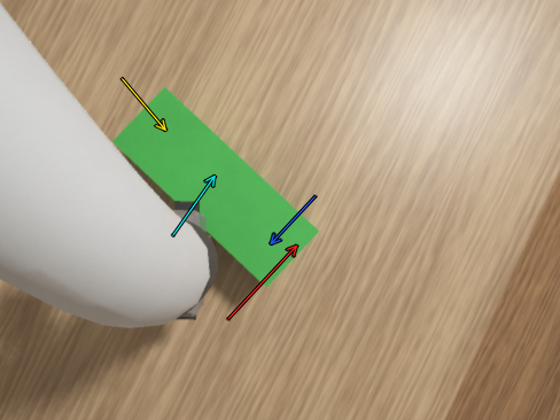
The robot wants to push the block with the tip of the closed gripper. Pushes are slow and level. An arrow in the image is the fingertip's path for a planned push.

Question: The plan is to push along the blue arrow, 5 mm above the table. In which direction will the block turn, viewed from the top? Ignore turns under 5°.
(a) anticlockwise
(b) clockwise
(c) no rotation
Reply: b
